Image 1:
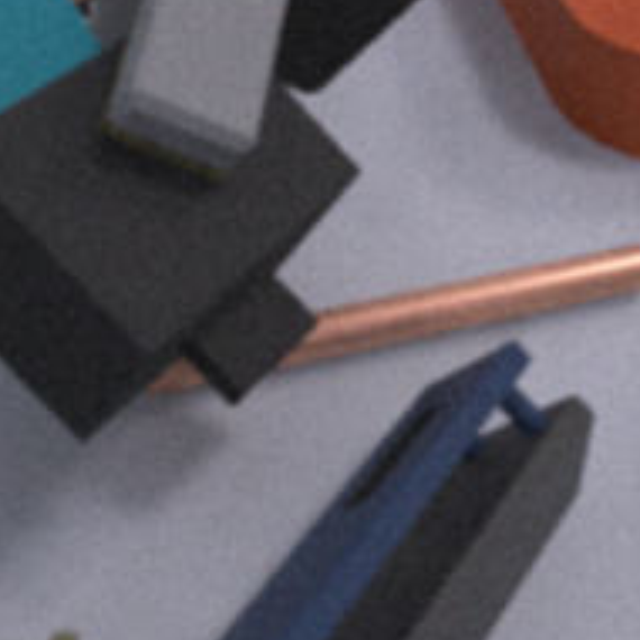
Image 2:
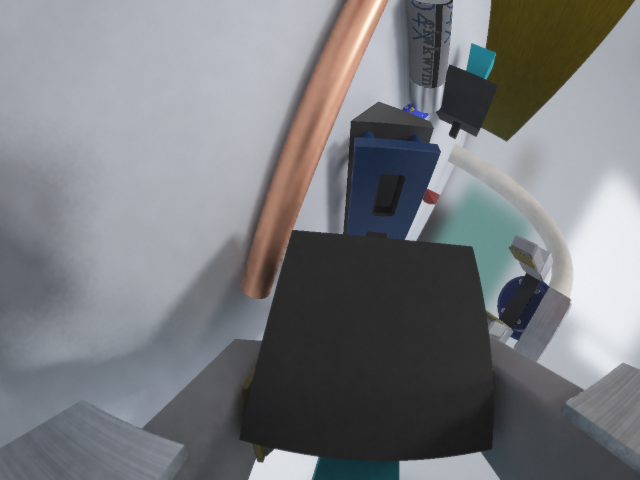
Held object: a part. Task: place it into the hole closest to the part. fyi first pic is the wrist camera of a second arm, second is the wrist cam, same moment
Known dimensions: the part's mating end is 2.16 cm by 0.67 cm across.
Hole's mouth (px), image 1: (394, 454)
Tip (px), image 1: (278, 365)
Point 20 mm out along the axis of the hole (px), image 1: (313, 367)
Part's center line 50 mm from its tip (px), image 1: (86, 162)
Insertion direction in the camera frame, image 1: [0.68, 0.73, -0.03]
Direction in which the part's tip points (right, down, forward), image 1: [0.70, 0.71, -0.11]
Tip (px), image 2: (372, 250)
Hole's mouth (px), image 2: (387, 197)
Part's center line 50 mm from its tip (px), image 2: (360, 406)
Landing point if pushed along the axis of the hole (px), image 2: (368, 197)
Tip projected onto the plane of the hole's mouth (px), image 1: (371, 466)
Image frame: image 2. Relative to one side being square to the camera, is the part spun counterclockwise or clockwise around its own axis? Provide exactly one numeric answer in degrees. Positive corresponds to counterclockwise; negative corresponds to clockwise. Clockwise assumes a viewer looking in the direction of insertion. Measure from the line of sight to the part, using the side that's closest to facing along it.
-7
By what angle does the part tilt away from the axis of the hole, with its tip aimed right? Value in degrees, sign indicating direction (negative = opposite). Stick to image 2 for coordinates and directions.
+4
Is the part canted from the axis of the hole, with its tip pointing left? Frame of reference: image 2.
No
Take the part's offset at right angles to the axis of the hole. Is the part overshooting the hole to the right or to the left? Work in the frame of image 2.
left
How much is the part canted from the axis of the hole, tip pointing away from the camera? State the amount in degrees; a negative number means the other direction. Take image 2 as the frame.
+3
